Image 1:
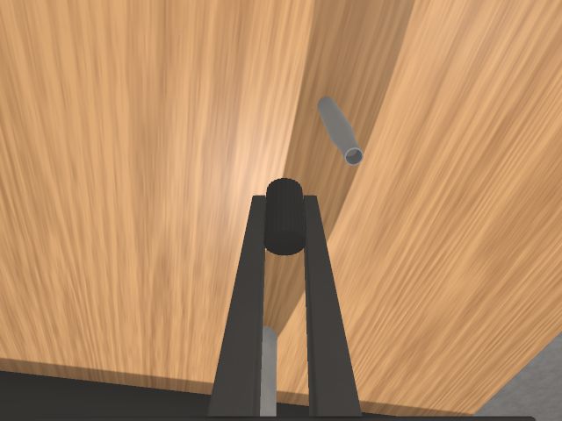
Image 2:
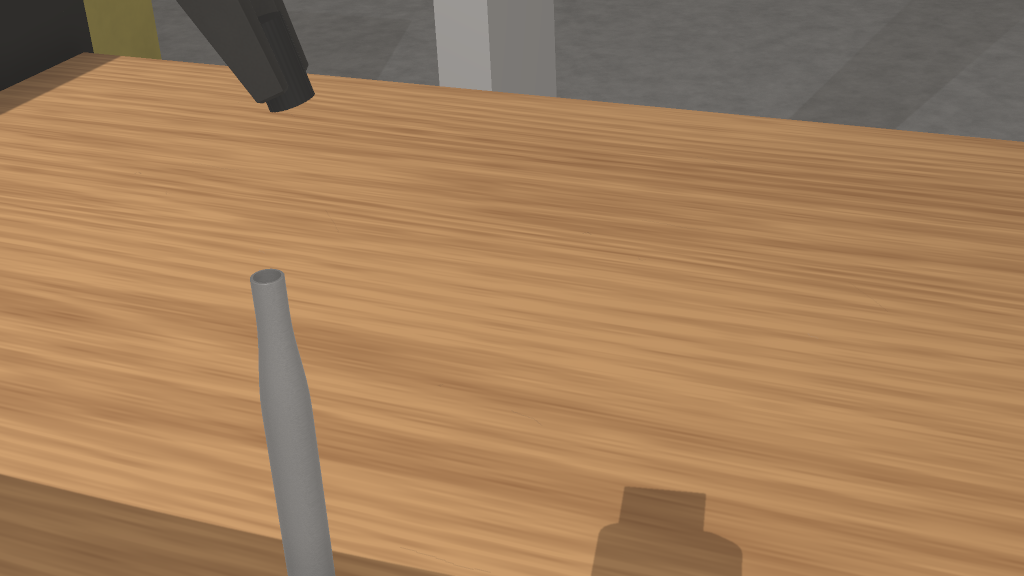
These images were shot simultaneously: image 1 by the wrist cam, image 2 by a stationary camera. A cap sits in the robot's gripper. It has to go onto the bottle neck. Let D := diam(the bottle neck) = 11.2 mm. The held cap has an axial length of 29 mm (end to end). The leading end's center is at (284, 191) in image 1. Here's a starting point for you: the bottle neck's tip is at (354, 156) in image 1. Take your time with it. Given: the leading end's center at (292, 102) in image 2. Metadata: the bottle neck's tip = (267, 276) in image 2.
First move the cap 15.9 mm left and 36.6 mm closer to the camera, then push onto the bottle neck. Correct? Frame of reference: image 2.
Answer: Not yet. Tilt the cap's rear end 15° right and 6° closer to the camera, pivoting on its leading end. Then make that move, and slide it straight on.
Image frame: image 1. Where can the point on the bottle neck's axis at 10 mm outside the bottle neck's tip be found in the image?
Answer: (357, 163)
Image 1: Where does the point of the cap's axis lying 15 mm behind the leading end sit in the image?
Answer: (284, 216)
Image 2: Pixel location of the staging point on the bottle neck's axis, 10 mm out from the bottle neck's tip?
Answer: (262, 248)
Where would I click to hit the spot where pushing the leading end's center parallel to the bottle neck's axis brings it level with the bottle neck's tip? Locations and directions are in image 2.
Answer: (308, 223)
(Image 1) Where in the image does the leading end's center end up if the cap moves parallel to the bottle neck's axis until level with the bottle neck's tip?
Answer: (284, 155)
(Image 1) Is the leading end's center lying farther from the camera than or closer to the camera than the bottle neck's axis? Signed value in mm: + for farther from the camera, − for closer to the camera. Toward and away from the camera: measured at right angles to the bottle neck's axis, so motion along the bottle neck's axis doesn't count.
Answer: -13.0
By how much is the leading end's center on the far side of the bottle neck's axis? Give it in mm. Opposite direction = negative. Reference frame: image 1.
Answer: -13.0
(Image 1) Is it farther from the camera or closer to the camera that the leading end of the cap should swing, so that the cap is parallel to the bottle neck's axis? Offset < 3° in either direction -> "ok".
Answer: Farther
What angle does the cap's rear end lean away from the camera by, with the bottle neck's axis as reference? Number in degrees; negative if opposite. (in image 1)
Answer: 15
